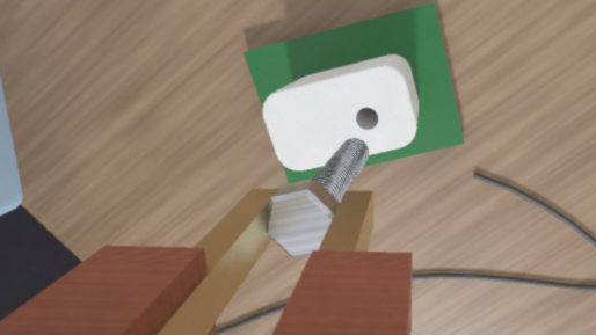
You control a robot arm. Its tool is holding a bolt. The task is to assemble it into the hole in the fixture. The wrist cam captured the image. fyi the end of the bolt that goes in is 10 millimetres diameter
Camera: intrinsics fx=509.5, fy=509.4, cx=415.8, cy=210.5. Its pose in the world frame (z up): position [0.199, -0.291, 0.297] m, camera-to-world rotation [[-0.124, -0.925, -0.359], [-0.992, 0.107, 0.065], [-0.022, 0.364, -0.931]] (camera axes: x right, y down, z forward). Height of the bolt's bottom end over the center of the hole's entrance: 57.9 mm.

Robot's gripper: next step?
Swing the bolt's tail end 4° to the right, pivoting on its tip. Shift the bolt 2.4 mm to the left. Then push it straight in.
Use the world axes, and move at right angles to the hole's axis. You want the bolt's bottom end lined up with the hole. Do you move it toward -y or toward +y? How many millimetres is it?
2.4 mm +y
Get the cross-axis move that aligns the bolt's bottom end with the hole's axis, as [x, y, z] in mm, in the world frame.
[0.2, 2.4, 0.0]
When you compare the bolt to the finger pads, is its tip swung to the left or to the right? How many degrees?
4° right
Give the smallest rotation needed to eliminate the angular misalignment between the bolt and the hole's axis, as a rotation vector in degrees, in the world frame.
[4, 0, 0]
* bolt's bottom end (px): [355, 150]
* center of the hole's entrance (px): [367, 118]
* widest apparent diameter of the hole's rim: 23 px
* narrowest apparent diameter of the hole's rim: 22 px
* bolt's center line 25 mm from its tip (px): [339, 172]
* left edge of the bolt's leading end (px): [341, 150]
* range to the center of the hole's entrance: 23.5 cm
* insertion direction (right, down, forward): [0.02, -0.36, 0.93]
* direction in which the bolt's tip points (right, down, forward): [0.08, -0.37, 0.92]
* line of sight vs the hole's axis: 13°
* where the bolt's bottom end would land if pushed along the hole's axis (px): [372, 118]
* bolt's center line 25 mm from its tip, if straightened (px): [344, 172]
